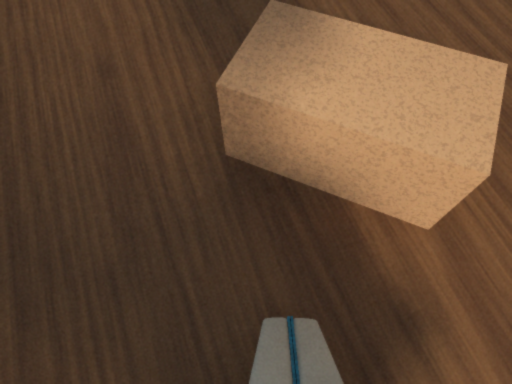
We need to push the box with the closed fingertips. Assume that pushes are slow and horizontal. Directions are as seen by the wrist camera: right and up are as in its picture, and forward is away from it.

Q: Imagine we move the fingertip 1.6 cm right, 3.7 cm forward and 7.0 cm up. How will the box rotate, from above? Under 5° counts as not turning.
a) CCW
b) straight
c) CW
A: c
